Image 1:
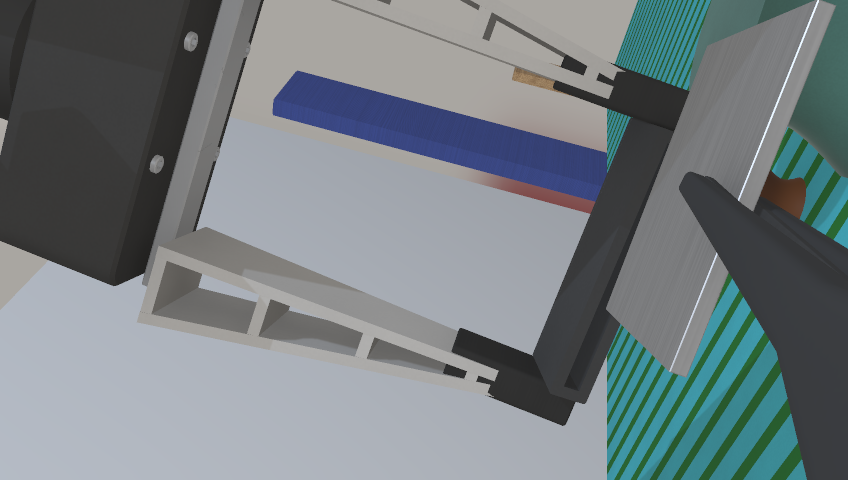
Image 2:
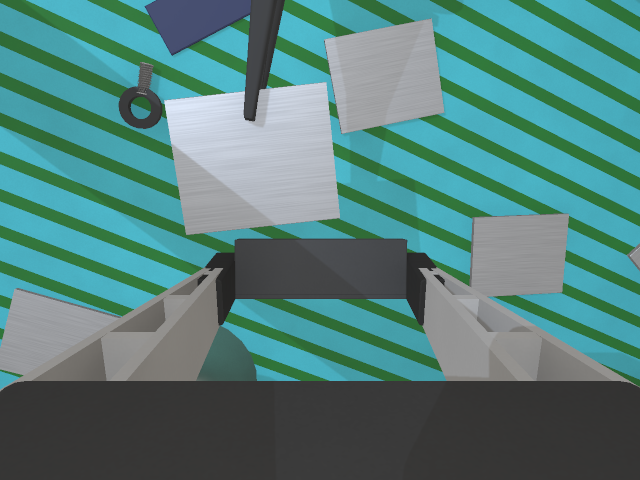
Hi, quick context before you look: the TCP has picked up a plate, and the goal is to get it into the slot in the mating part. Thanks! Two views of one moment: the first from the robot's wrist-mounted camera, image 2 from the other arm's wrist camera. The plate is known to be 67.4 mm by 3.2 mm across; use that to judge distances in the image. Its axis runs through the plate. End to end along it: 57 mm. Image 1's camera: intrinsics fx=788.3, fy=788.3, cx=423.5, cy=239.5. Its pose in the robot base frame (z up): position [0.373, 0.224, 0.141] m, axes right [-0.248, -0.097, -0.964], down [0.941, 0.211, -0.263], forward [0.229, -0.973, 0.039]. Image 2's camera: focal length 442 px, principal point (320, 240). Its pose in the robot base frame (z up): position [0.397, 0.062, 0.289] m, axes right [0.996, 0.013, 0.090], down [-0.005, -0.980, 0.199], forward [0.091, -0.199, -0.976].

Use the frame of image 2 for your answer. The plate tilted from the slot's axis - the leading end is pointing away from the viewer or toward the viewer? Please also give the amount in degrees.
away, 6 deg
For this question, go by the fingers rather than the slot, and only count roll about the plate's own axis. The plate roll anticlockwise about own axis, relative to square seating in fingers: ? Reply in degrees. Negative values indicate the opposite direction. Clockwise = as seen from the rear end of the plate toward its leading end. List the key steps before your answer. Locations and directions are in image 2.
Across its leading end, its midline runs from (187, 234) to (340, 217)
Square in the fingers, that would run from (187, 234) to (339, 217)
So it's rolled about 0°
Answer: 0
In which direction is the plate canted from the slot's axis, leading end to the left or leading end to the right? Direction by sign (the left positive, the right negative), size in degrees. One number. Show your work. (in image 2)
Leading end at (263, 226)
30 mm back along its center line: (254, 157)
If it were straight, that would be at (263, 157)
The difference has a component of 8.1 px to the left
At about 2.34 px/mm, that's 8.1 / 2.34 = 3.5 mm
Its rear end leans asin(3.5 / 30) = 7° that way, so its leading end points to the right
Answer: -7
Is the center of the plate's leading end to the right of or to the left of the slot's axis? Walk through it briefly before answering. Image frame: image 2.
Leading end at (263, 226), slot at (320, 239)
Gap along the axis ≈ 5.8 mm
Pushed straight in, it lands at (263, 239)
Its miss has a component of 57.3 px to the left
Scale that way ≈ 2.27 px/mm
Offset = 57.3 / 2.27 = 25.2 mm
Answer: left
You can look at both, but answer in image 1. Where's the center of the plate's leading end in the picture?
(661, 182)
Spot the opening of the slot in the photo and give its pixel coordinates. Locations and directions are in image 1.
(621, 271)
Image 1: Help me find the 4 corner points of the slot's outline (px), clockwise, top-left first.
(667, 143), (683, 149), (579, 391), (563, 386)
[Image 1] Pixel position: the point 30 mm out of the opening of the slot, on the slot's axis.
(660, 311)
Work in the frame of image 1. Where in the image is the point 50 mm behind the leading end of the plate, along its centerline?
(736, 191)
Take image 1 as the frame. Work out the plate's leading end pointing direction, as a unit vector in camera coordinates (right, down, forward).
[0.03, -0.11, 0.99]
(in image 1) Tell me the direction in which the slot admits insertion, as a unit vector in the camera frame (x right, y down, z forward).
[-0.04, -0.25, 0.97]
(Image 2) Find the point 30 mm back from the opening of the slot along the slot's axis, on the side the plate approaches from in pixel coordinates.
(320, 171)
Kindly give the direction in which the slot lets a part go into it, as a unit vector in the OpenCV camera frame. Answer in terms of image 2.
[0.00, 1.00, 0.06]
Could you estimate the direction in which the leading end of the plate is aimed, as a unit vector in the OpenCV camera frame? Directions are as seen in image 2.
[0.11, 0.98, 0.17]
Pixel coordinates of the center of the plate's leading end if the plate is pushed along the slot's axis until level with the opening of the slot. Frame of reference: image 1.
(653, 178)
